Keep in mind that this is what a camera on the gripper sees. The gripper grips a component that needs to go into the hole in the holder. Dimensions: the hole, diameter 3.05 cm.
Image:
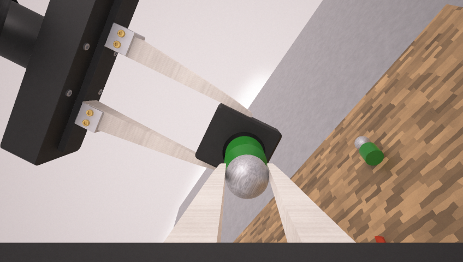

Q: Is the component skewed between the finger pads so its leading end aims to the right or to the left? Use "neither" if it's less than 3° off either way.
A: neither
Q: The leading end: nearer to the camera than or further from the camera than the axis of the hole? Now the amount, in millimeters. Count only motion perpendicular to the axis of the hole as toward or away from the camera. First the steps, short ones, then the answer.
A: Leading end at [244, 154], hole at [243, 153]
Gap along the axis ≈ 10.9 mm
Pushed straight in, it lands at [243, 150]
Its miss has a component of 2.5 px nearer to the camera
Scale that way ≈ 1.37 px/mm
Offset = 2.5 / 1.37 = 1.8 mm
Answer: nearer, 1.8 mm
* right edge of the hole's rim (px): [265, 150]
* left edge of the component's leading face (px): [226, 156]
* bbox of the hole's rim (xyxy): [222, 132, 265, 173]
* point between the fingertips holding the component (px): [246, 166]
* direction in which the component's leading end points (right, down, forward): [0.01, -0.18, 0.98]
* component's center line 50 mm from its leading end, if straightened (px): [247, 181]
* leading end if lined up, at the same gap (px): [244, 157]
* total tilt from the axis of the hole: 0°
